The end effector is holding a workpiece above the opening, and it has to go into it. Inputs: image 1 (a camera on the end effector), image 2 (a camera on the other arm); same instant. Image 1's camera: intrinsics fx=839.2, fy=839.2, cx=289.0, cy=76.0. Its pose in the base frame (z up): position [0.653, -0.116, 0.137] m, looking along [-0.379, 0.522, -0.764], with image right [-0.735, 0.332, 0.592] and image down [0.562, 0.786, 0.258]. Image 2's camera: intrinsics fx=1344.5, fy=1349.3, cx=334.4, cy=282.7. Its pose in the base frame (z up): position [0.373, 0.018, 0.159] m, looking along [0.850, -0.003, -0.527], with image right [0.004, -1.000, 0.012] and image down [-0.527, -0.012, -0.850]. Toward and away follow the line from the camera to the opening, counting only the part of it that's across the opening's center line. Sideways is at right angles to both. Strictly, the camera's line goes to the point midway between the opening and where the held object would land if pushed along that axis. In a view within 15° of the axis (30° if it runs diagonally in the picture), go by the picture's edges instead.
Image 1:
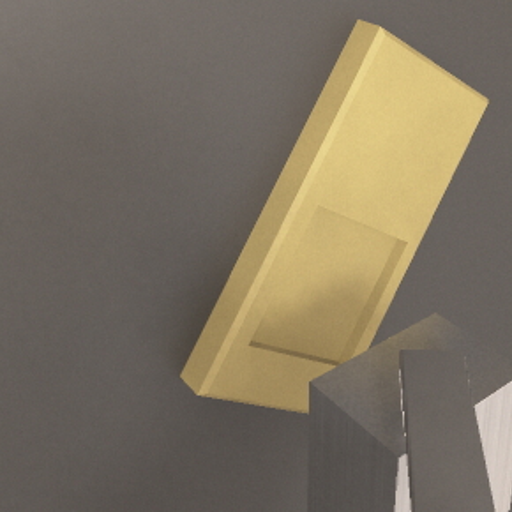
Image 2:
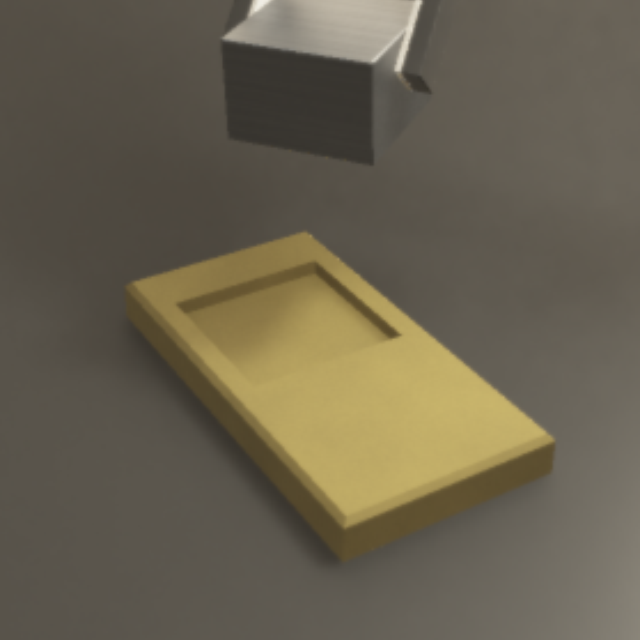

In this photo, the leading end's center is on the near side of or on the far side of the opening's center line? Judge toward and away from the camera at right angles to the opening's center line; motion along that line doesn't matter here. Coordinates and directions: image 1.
near side
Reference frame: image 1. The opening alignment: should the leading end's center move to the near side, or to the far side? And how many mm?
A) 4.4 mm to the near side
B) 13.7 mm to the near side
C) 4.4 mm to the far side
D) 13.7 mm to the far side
D
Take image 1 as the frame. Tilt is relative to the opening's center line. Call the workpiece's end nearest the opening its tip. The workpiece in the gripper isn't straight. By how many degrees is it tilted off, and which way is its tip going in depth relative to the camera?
2.3°, tip toward the camera
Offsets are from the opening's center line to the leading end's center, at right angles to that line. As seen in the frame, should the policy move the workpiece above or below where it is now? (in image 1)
Above
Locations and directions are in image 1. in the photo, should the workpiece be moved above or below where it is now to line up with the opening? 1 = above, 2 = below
1
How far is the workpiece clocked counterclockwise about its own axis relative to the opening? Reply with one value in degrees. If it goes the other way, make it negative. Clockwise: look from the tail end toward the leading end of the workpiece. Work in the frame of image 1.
34.4
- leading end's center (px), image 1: (372, 414)
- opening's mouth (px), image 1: (332, 290)
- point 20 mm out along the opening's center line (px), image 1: (392, 333)
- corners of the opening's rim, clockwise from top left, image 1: (318, 205), (407, 242), (346, 368), (248, 345)
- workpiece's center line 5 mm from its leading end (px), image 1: (391, 430)
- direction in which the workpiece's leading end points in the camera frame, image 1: [-0.62, -0.27, 0.74]
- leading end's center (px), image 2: (331, 119)
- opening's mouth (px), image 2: (286, 319)
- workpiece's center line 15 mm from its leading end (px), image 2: (330, 48)
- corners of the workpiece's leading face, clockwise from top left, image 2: (228, 139), (295, 77), (430, 100), (373, 166)
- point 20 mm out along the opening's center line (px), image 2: (286, 233)
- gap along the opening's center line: 36.0 mm
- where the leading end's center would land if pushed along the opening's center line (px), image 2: (330, 273)
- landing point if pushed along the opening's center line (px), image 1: (261, 319)
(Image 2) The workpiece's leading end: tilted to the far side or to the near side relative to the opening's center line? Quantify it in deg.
far side, 1.3 degrees
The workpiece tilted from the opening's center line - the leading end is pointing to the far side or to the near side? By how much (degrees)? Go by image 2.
far side, 1.3 degrees
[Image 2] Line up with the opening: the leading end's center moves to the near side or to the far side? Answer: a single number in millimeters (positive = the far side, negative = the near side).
-17.8
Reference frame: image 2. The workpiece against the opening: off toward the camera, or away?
away
